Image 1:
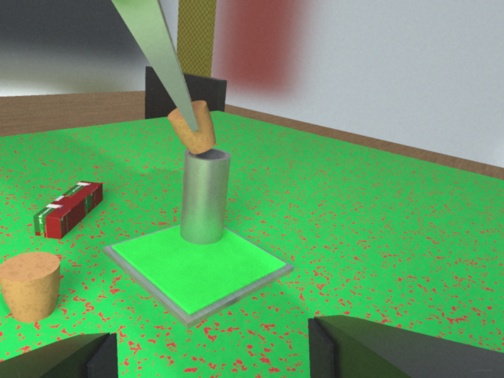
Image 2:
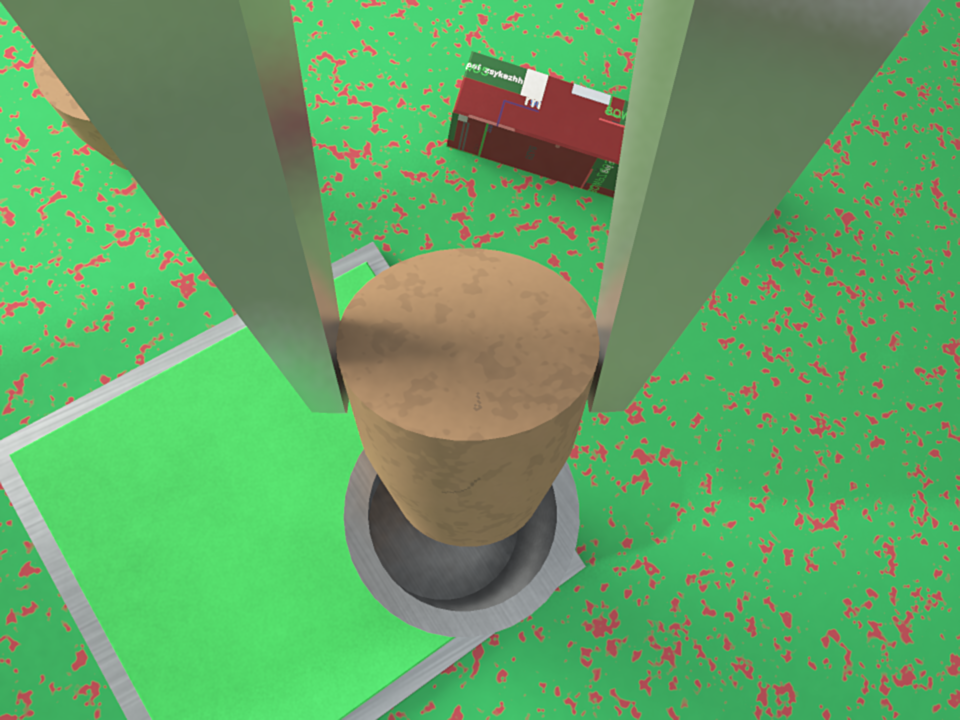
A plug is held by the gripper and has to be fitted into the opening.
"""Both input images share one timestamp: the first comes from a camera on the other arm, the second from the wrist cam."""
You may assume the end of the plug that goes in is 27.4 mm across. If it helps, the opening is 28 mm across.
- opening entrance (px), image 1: [207, 153]
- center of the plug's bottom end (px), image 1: [202, 146]
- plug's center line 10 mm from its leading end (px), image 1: [197, 134]
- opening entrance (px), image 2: [464, 511]
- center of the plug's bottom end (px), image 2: [468, 479]
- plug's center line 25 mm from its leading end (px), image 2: [468, 362]
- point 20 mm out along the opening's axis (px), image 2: [484, 501]
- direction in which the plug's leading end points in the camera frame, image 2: [-0.01, 0.66, 0.75]
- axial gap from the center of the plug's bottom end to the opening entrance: 5.4 mm
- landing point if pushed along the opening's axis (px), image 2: [464, 482]
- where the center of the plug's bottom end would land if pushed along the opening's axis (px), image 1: [202, 153]
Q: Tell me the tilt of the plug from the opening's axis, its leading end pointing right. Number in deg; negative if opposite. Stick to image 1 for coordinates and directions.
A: 25
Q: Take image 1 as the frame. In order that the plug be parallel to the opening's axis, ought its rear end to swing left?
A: no
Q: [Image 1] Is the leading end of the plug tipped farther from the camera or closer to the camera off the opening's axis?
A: farther
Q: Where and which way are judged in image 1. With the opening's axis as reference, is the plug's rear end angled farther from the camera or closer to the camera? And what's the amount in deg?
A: closer, 11 deg
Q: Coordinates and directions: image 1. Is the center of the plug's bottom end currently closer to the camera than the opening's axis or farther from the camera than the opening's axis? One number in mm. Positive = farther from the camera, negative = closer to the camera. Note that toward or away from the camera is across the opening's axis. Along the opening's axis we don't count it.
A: -0.6
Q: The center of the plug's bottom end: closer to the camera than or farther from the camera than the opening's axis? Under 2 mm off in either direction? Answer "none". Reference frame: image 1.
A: none
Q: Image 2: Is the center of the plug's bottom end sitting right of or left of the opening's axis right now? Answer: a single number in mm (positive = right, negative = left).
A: -0.1
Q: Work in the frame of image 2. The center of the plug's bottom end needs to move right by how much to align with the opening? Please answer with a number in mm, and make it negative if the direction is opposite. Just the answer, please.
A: 0.1
